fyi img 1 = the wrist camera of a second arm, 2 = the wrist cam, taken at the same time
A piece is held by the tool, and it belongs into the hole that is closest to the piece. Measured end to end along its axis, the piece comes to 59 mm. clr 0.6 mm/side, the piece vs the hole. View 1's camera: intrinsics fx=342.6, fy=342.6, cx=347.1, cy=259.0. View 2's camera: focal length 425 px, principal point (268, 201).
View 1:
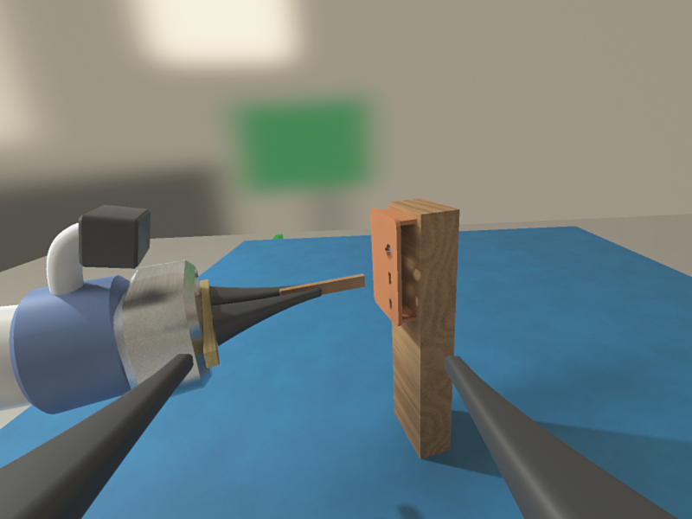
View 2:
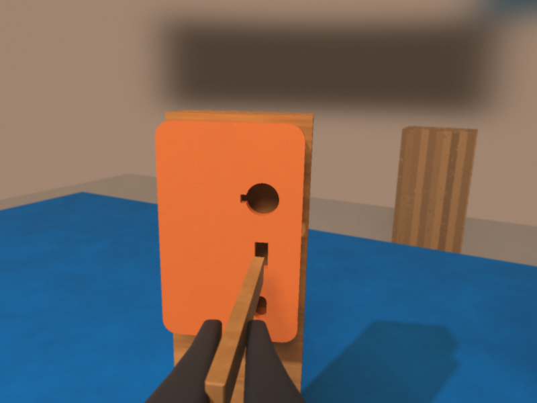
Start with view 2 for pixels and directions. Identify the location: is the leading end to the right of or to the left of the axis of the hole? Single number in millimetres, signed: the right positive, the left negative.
+1

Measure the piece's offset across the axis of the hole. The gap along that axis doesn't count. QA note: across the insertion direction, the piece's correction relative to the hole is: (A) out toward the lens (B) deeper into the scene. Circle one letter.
B

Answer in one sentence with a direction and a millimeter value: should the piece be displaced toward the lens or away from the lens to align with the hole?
It should be displaced 3 mm away from the lens.

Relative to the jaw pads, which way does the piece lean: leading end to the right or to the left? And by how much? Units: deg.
7° right

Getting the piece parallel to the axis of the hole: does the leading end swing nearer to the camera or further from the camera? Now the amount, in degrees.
1° further

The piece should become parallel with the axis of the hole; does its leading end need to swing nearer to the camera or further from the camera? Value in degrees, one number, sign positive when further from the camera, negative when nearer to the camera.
+1

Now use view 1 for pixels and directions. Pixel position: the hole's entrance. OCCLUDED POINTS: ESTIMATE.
(389, 278)

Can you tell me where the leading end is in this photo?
(364, 280)

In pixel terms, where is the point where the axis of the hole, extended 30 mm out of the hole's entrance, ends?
(350, 285)

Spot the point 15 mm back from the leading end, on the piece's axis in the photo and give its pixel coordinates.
(343, 284)

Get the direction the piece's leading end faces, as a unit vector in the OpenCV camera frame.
[0.96, -0.16, 0.23]

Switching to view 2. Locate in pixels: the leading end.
(258, 269)

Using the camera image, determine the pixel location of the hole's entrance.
(261, 255)

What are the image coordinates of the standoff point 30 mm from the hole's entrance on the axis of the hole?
(247, 293)

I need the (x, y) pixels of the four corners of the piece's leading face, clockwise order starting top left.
(252, 256), (264, 257), (263, 282), (251, 281)

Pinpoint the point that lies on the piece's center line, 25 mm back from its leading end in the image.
(245, 309)

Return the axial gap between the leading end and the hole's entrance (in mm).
20

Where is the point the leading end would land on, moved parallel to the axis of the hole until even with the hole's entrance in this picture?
(265, 247)

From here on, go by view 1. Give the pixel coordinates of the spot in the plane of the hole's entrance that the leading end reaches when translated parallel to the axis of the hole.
(390, 275)
